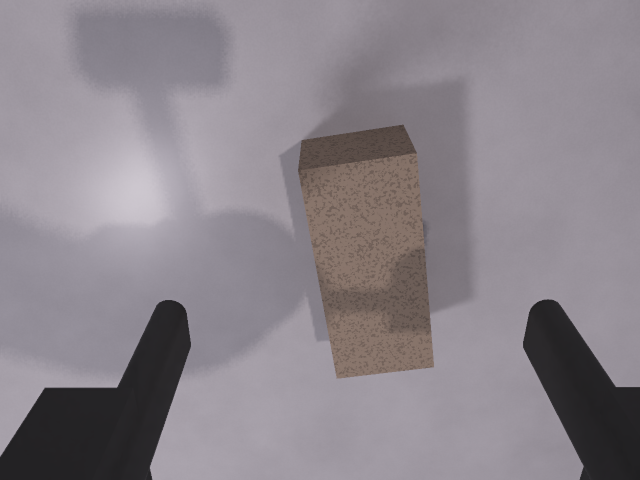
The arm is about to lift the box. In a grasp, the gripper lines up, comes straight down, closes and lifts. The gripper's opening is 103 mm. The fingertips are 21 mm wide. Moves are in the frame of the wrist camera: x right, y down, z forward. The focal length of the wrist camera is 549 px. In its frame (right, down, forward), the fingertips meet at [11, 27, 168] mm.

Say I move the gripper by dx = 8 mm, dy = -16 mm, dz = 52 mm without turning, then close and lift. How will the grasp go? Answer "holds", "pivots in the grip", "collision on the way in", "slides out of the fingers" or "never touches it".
never touches it

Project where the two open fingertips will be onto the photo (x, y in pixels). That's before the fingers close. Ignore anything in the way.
[238, 266] and [496, 266]

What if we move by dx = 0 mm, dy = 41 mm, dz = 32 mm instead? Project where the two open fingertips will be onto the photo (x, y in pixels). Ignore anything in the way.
[210, 426] and [492, 426]

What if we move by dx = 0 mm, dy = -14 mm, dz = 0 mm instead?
[188, 280] and [525, 280]

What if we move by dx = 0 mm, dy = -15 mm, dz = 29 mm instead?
[208, 274] and [495, 274]

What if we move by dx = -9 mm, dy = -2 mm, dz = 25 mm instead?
[179, 310] and [473, 309]

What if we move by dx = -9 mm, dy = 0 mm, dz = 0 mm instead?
[159, 328] and [496, 327]

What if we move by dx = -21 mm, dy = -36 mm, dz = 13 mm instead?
[135, 211] and [447, 211]

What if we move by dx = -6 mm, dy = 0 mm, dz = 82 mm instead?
[218, 299] and [444, 298]

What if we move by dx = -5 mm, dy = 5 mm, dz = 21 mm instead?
[188, 333] and [487, 332]
